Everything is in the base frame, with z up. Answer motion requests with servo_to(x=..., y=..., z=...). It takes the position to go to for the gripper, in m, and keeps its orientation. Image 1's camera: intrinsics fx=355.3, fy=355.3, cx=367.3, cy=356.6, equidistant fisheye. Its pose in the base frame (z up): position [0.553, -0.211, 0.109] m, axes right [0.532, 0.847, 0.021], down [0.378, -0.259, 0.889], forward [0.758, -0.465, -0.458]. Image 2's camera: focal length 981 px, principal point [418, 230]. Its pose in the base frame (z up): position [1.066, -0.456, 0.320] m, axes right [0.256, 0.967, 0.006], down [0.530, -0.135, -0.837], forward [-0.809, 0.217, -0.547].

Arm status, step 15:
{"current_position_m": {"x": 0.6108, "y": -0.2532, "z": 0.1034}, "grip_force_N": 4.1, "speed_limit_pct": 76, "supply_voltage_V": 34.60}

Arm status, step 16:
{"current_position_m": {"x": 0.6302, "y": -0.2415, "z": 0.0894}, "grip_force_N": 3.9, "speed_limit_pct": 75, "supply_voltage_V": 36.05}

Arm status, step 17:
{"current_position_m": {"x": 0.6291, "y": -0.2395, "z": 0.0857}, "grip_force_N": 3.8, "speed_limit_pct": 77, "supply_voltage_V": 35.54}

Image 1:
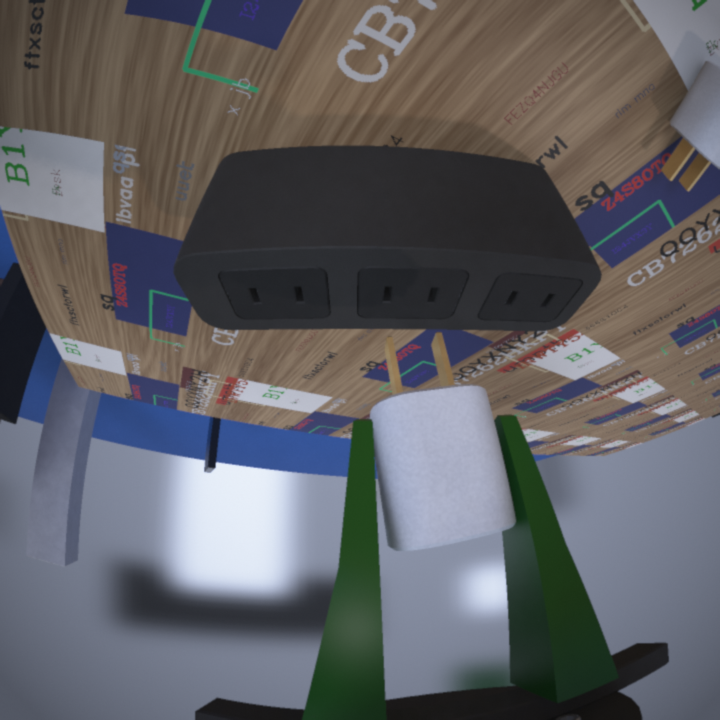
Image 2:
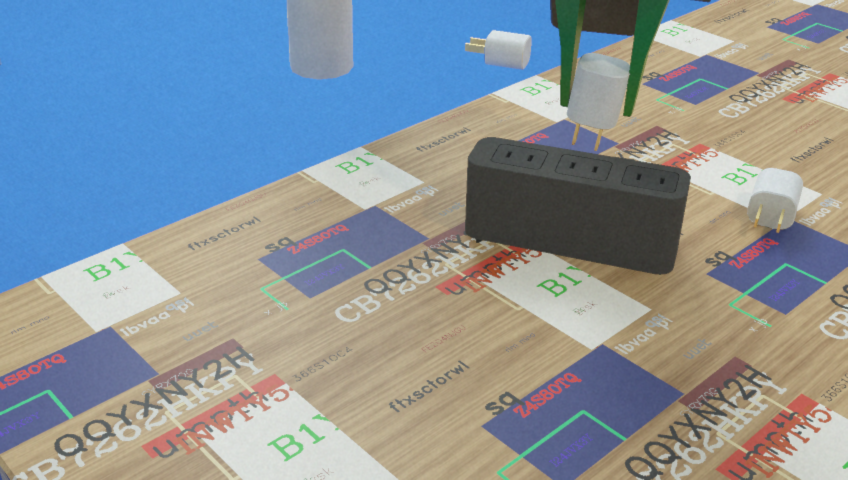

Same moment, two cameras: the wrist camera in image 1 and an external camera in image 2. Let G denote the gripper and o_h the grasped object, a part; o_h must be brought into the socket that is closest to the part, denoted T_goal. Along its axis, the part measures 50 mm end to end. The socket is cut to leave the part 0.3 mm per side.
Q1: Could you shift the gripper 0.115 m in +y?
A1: servo_to(x=0.6291, y=-0.1245, z=0.0857)

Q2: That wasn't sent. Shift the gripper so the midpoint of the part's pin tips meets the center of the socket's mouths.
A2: servo_to(x=0.6289, y=-0.2387, z=0.0718)
